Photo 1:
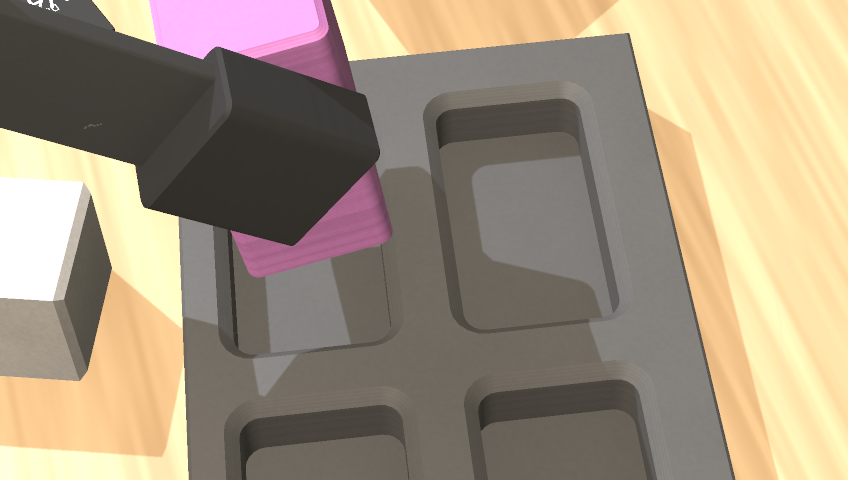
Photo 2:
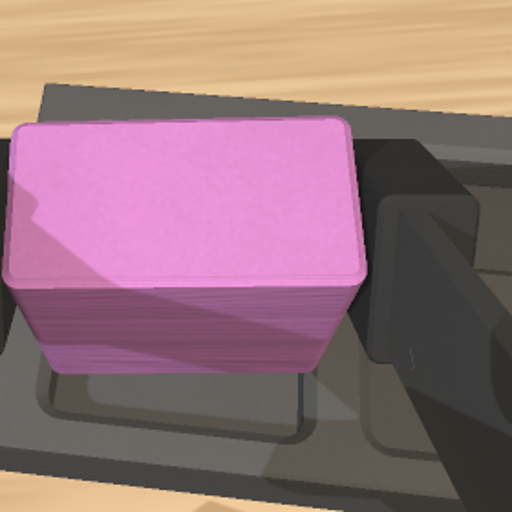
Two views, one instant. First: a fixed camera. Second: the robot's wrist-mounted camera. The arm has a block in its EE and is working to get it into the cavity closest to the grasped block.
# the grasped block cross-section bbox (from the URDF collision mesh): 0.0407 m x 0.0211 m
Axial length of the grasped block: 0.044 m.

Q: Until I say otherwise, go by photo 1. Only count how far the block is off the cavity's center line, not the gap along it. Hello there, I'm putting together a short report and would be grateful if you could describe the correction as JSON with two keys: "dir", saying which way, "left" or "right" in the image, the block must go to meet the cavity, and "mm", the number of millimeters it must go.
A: {"dir": "left", "mm": 1}
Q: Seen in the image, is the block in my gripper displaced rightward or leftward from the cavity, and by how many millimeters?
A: Rightward, 1 mm
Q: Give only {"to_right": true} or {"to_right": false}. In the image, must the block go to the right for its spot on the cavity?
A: {"to_right": false}
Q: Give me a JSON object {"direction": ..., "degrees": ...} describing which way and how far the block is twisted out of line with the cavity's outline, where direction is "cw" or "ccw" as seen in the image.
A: {"direction": "ccw", "degrees": 6}
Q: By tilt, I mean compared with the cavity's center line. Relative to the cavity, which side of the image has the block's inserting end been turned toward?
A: Right
